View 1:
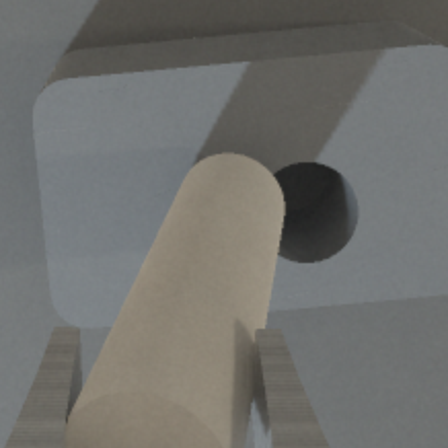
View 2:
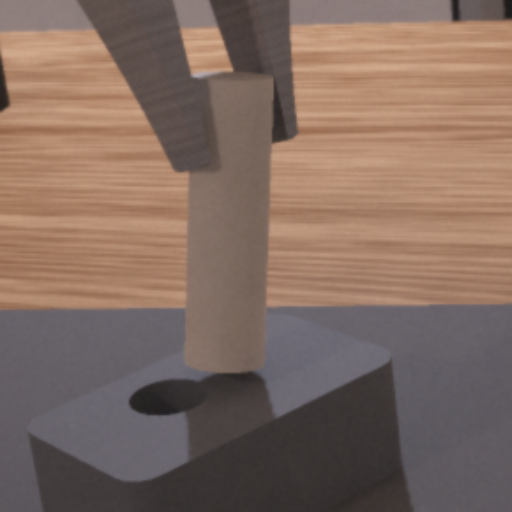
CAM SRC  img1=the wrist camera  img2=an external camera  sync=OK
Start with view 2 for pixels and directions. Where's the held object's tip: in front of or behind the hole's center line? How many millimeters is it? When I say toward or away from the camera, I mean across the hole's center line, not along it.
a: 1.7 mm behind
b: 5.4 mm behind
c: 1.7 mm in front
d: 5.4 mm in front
b

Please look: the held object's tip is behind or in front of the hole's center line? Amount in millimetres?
behind, 5.4 mm

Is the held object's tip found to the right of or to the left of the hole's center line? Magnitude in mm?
right, 18.3 mm

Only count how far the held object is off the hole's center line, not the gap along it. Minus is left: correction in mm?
-18.3 mm

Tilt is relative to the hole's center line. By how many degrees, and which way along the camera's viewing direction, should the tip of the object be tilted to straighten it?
9° away from the camera

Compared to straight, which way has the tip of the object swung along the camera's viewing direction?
Toward the camera
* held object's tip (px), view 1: (231, 204)
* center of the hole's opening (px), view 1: (306, 212)
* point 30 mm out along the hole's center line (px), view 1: (332, 268)
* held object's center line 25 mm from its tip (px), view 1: (215, 255)
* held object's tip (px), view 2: (224, 362)
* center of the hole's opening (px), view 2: (168, 396)
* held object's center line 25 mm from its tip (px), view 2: (226, 282)
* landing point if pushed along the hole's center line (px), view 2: (227, 380)
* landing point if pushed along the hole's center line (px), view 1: (229, 194)
